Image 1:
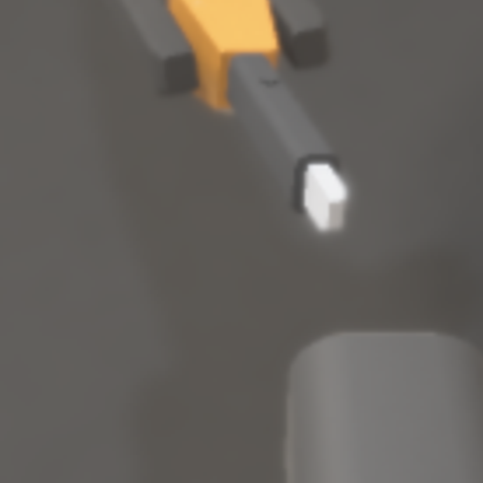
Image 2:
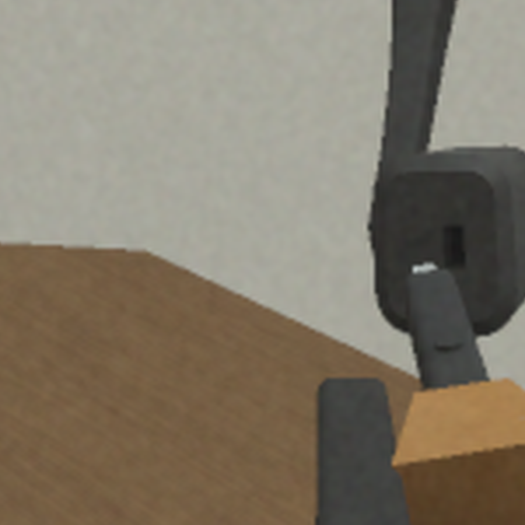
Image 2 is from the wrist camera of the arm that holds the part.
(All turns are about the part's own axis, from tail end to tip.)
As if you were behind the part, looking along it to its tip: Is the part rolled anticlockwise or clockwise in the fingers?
Anticlockwise
